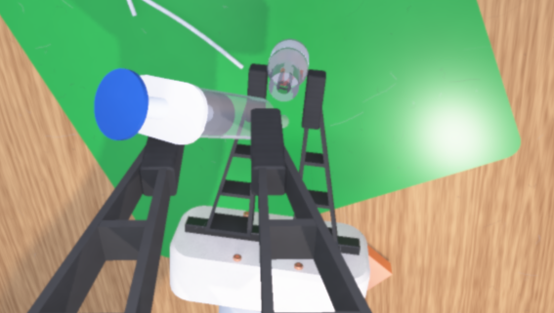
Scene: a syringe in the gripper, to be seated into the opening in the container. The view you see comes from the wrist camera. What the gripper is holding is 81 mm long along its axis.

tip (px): [283, 121]
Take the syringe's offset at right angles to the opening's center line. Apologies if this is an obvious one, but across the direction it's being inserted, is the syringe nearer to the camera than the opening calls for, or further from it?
further
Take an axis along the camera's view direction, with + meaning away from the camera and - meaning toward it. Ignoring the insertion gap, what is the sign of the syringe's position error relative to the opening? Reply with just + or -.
+
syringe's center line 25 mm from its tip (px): [246, 117]
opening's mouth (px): [283, 87]
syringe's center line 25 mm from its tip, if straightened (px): [278, 148]
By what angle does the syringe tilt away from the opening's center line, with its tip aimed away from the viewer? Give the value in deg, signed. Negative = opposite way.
19
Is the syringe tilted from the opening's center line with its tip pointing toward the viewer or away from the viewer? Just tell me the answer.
away
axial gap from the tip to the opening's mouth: 32 mm
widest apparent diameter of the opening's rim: 15 px
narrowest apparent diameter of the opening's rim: 14 px
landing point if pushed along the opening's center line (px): [288, 94]
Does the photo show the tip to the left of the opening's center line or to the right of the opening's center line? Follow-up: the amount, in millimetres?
2 mm right
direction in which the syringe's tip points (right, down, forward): [0.55, 0.06, 0.84]
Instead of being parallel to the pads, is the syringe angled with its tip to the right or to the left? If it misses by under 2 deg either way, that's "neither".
right
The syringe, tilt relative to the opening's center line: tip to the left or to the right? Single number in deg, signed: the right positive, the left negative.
30
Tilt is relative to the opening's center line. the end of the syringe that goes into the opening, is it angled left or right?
right
